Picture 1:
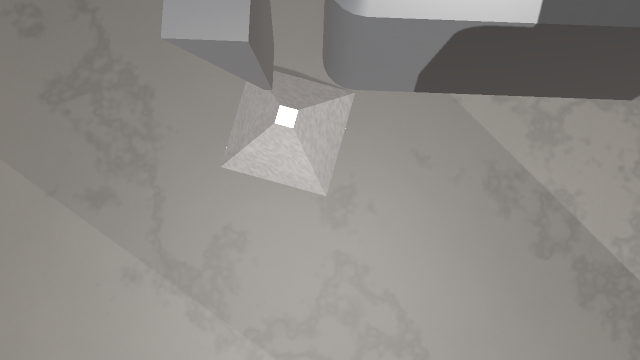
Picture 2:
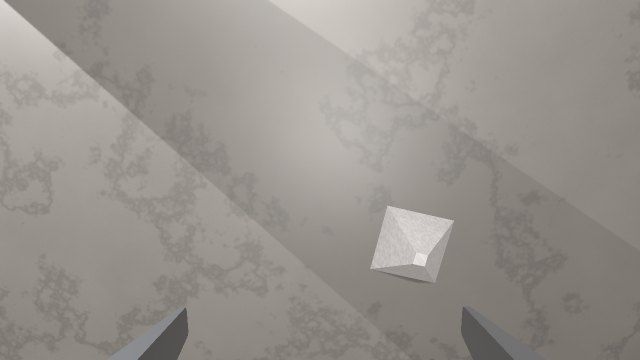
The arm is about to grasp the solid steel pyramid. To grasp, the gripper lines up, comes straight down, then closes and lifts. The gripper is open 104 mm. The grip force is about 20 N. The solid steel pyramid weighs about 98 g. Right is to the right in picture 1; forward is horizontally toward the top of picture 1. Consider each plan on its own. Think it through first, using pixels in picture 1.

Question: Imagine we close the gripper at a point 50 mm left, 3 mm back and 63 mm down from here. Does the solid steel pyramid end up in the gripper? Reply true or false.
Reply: Open fingertips: (133, 130) and (439, 141)
Their height above the table: 15 mm
Way in: clear.
The fingers overlap it by 6 mm from their tips.
They meet a corner or a slope.
That's too steep for friction to hold.
Answer: false

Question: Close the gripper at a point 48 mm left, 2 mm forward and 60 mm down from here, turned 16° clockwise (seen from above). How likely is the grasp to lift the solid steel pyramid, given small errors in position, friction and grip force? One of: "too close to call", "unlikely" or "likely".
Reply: Open fingertips: (146, 72) and (440, 165)
Their height above the table: 18 mm
Way in: clear.
The fingers overlap it by 3 mm from their tips.
They meet a corner or a slope.
That's too steep for friction to hold.
Answer: unlikely
